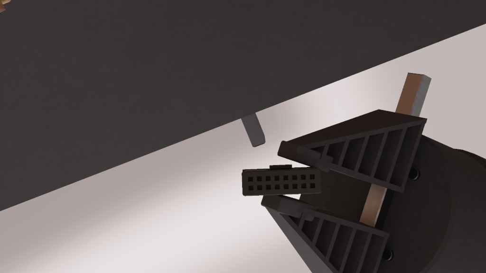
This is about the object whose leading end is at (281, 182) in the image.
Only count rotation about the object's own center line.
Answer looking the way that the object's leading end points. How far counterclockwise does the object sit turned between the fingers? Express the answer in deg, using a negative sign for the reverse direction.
-21
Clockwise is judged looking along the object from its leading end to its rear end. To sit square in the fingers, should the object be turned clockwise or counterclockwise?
clockwise
